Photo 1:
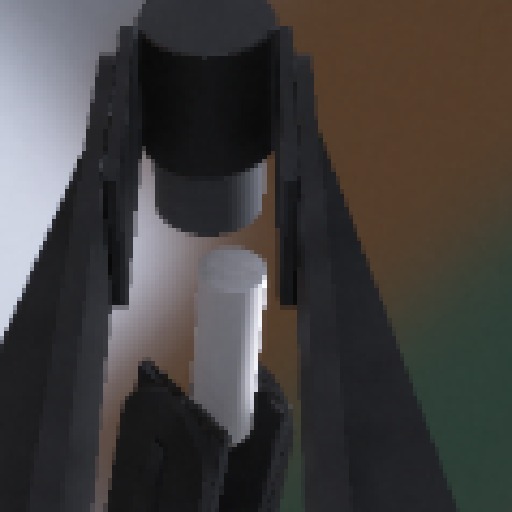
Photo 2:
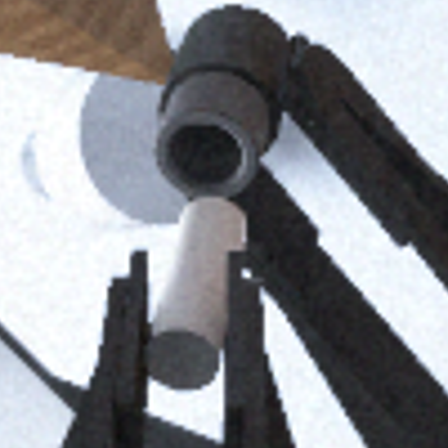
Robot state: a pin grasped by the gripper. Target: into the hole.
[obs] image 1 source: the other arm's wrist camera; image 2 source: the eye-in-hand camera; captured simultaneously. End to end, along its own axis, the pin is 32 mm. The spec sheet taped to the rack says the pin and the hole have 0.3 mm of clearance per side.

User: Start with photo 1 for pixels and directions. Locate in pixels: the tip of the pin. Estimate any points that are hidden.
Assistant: [232, 269]
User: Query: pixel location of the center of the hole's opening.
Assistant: [209, 203]
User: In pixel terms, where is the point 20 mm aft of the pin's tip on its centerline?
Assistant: [224, 370]
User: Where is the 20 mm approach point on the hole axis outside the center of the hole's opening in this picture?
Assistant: [210, 309]
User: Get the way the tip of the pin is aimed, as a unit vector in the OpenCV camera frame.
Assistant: [0.06, -0.82, -0.56]
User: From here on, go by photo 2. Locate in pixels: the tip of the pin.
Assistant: [213, 226]
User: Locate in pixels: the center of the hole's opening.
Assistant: [205, 156]
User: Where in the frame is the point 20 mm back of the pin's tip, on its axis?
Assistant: [194, 307]
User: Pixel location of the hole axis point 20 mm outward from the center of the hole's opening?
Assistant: [179, 237]
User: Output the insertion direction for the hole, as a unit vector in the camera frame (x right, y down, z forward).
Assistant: [0.17, -0.61, 0.77]
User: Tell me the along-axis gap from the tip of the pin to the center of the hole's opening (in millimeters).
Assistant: 5.8
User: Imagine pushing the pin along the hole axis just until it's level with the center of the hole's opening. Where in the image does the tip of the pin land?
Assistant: [219, 203]
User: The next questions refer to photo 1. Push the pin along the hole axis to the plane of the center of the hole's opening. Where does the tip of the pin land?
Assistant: [232, 236]
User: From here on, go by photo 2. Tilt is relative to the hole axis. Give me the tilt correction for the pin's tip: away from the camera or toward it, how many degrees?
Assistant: Toward the camera, 3°
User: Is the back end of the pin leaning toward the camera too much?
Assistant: Yes
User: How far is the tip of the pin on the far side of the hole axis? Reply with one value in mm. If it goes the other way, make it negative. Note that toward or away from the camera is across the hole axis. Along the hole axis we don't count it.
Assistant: 6.9
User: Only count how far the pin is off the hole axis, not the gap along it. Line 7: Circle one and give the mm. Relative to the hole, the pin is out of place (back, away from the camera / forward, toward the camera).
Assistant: Back, away from the camera, 6.9 mm
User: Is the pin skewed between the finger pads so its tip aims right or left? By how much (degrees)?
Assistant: 6 deg right
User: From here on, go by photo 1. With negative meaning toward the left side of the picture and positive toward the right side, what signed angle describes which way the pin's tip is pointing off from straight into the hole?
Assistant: +4°
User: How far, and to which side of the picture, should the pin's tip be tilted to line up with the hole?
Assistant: 4° to the left
